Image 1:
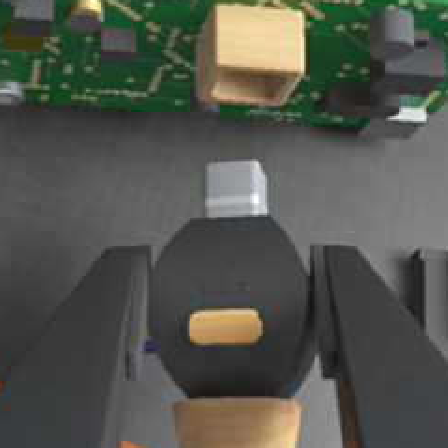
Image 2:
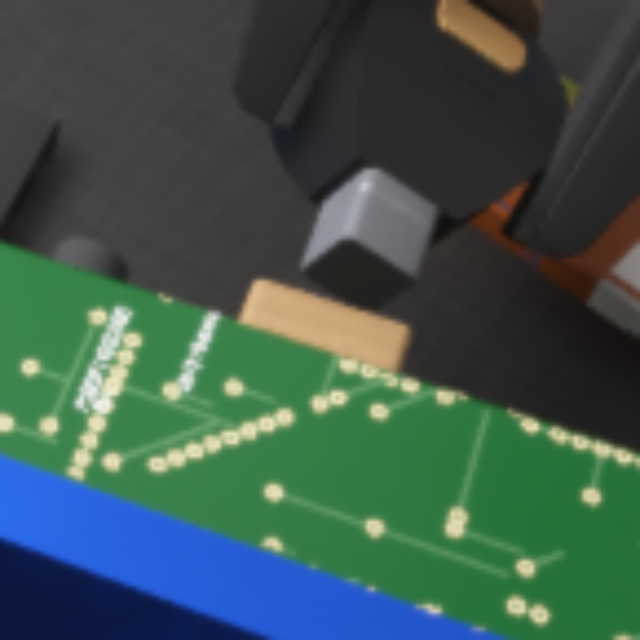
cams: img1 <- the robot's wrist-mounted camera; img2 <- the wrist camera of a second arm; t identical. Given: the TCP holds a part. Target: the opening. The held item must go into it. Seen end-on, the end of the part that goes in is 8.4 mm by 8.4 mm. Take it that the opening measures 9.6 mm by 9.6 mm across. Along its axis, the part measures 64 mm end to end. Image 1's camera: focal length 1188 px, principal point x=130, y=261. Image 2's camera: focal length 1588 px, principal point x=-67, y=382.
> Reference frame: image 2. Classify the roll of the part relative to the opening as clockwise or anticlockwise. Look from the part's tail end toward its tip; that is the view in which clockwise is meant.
Anticlockwise

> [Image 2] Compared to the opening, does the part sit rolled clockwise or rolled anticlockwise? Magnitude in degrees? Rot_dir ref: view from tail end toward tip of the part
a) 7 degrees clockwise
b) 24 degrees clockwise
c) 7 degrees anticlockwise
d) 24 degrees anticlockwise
d

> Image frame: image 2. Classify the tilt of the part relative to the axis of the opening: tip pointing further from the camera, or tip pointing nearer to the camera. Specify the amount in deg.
0 degrees

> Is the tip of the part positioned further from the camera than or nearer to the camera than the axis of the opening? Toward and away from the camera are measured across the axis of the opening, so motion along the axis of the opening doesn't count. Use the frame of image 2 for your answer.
Further

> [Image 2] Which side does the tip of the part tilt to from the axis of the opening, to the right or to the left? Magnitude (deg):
0 degrees

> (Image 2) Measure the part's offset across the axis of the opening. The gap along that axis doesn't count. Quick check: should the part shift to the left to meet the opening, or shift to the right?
It should shift to the left.
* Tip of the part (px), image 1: x=234, y=171
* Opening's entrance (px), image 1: x=248, y=86
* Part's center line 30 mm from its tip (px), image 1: x=236, y=369
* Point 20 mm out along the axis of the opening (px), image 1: x=250, y=214
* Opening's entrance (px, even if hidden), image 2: x=319, y=345
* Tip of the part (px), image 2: x=357, y=276
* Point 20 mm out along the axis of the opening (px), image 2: x=378, y=176
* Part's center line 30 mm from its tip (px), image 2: x=434, y=52
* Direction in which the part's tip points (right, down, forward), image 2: [-0.39, 0.78, -0.49]
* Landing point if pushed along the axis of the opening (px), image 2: x=322, y=377
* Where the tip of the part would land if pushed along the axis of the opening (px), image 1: x=234, y=98

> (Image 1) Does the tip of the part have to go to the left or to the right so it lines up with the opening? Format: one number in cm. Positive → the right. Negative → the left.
0.22

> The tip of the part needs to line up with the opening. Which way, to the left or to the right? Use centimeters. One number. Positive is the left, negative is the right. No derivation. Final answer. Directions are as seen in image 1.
-0.22
